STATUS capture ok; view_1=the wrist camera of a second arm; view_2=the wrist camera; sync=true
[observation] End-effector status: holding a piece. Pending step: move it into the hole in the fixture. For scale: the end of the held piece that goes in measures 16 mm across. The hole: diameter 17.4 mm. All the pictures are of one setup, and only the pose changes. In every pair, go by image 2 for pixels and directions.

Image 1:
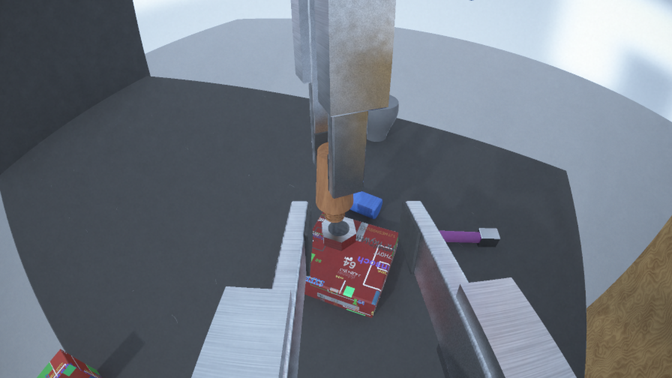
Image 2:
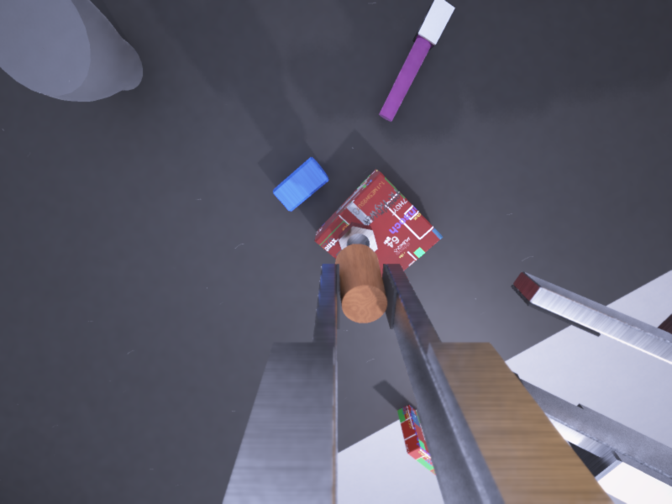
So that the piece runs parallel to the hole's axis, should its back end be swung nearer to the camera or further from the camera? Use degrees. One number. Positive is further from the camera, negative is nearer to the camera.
0

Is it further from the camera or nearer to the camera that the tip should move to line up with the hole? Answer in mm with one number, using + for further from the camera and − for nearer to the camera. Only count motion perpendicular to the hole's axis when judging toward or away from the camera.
-1.5

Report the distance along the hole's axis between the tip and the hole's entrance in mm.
11.9 mm

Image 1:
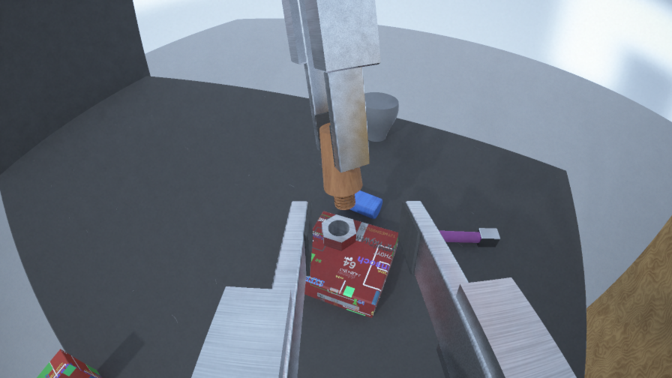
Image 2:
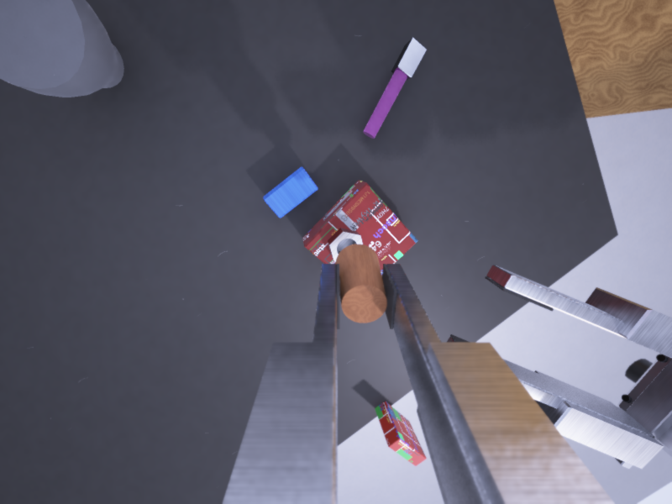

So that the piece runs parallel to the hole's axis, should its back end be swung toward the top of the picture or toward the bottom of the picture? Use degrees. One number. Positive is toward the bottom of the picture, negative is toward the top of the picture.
-2

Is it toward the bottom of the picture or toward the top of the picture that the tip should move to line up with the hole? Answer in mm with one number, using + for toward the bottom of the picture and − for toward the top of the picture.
5.1

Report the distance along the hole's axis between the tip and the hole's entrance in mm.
24.8 mm

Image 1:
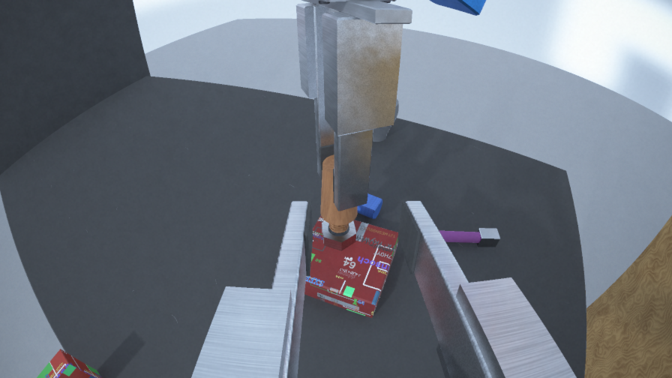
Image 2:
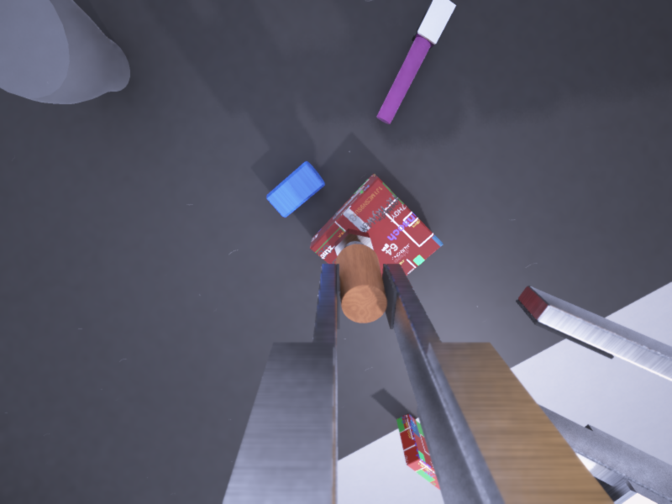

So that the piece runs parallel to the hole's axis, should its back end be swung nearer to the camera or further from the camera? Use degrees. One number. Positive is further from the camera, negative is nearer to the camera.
0

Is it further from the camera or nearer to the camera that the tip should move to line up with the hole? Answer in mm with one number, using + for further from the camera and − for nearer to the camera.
0.0

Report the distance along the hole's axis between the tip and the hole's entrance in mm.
2.6 mm
